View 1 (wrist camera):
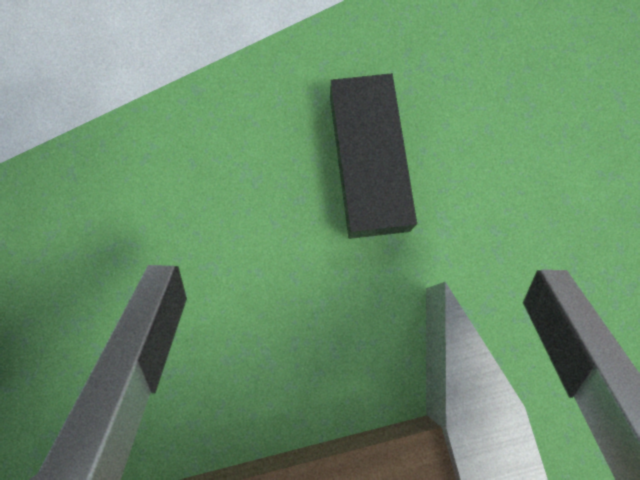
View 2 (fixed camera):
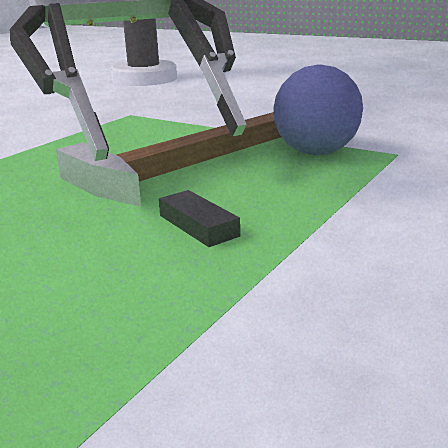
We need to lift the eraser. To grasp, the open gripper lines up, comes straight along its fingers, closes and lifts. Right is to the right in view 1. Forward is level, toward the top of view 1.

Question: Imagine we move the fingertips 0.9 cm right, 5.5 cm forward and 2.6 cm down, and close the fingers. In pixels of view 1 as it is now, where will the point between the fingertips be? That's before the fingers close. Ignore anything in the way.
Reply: (372, 132)

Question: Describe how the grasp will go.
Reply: It's held firmly, and lifts cleanly.
